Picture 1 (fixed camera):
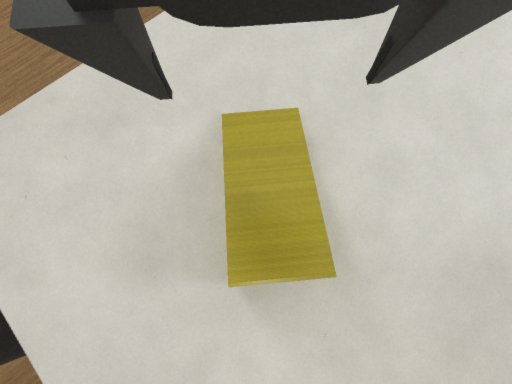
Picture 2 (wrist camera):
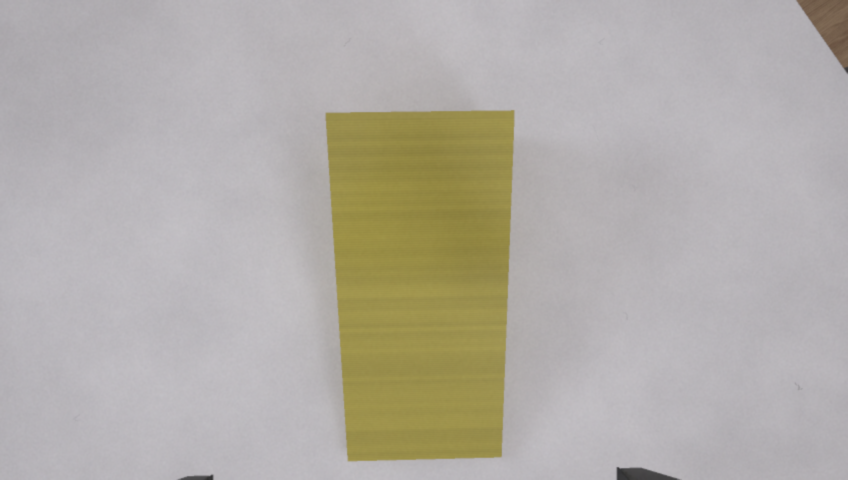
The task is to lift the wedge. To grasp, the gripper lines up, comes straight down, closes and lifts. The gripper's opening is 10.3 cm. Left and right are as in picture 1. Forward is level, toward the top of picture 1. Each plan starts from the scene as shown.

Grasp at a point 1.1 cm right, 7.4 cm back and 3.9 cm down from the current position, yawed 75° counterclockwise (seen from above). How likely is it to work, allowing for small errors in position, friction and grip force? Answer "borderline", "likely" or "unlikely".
unlikely

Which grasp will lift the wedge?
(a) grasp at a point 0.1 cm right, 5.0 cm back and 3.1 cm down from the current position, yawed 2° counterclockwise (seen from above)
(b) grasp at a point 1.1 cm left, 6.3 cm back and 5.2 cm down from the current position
(b)

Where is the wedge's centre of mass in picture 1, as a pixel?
(271, 210)

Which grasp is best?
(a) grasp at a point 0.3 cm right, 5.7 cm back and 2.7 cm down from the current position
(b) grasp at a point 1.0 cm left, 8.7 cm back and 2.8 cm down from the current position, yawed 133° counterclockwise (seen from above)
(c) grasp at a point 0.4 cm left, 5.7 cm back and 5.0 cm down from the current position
(c)

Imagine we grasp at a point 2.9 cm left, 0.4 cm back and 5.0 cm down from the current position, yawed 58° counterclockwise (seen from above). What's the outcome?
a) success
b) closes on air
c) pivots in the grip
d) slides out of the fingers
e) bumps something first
d

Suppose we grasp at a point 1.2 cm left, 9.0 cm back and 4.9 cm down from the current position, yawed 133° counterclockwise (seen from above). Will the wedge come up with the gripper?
No.

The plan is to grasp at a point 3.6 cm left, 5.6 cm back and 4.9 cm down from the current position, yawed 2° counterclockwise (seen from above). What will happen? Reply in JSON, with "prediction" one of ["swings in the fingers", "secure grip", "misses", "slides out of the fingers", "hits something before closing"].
{"prediction": "hits something before closing"}

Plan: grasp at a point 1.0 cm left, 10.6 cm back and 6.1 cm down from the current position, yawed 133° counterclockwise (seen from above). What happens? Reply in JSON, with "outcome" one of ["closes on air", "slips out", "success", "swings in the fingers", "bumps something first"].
{"outcome": "bumps something first"}

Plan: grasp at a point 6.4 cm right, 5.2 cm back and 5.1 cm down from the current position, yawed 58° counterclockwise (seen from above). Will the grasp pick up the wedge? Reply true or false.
false

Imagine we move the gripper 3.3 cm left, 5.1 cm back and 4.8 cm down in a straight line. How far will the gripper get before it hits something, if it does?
About 6.1 cm
